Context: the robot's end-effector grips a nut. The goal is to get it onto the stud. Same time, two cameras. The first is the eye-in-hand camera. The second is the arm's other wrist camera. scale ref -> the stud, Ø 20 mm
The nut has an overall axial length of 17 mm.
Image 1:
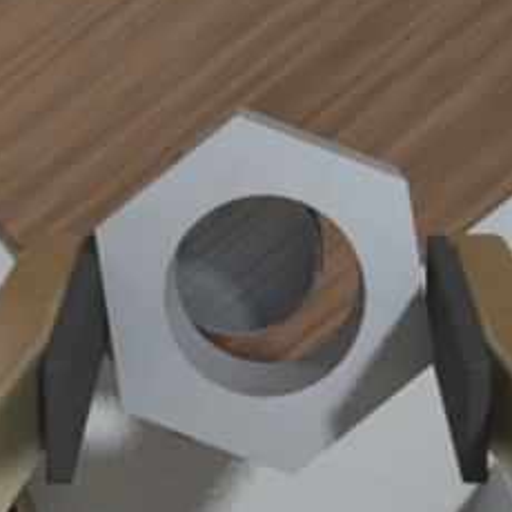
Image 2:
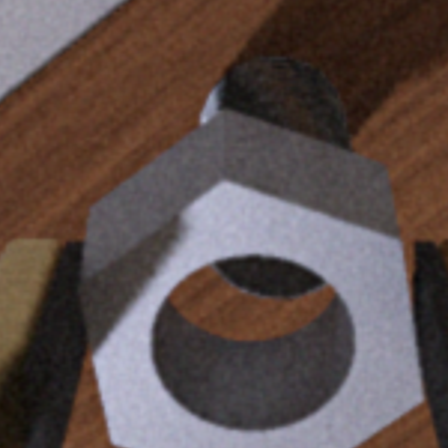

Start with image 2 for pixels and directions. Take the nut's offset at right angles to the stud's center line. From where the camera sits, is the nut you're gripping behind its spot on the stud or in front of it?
Behind
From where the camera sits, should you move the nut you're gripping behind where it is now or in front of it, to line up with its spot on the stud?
In front
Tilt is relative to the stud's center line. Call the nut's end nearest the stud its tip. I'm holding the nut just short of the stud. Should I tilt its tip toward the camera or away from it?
Away from the camera.
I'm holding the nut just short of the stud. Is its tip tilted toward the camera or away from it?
Toward the camera.
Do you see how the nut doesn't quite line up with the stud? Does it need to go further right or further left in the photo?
It needs to go further right.
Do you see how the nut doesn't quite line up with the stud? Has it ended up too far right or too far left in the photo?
It's ended up too far left.
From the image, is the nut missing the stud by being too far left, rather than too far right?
Yes
